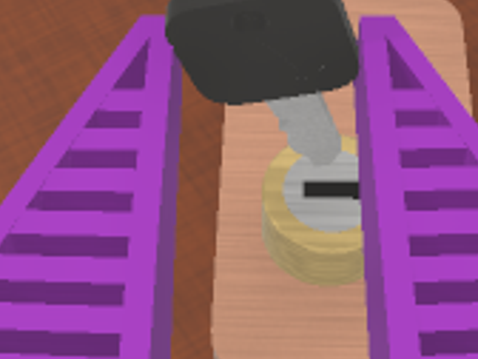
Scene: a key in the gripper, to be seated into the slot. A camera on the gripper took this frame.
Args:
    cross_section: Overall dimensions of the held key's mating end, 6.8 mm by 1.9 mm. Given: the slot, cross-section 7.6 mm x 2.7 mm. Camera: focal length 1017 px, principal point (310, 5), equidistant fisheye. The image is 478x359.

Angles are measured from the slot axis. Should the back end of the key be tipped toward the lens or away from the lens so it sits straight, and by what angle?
Away from the lens, 4.8°
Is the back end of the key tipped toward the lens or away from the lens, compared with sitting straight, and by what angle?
Toward the lens, 4.8°
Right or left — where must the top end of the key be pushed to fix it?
It must be pushed to the right.
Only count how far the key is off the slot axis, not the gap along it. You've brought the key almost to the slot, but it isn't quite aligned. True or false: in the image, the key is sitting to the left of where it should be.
True
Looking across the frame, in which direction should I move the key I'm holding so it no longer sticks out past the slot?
To the right.
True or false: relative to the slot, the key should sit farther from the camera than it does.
False
